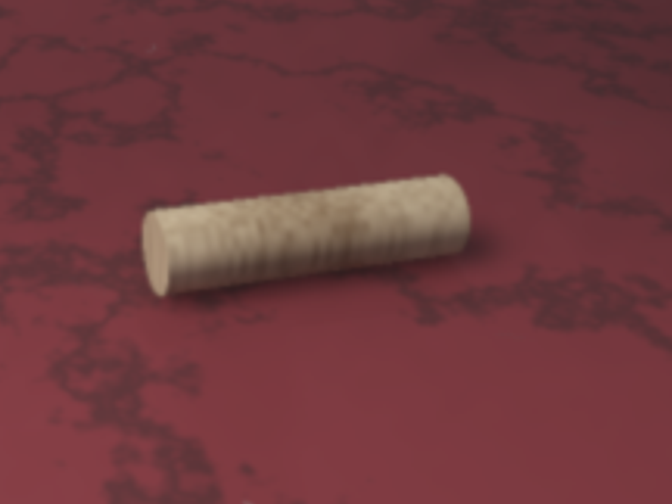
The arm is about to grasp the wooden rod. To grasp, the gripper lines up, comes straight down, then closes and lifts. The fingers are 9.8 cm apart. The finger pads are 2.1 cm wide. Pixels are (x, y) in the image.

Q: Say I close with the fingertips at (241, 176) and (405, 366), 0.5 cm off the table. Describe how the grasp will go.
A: It's held firmly, and lifts cleanly.
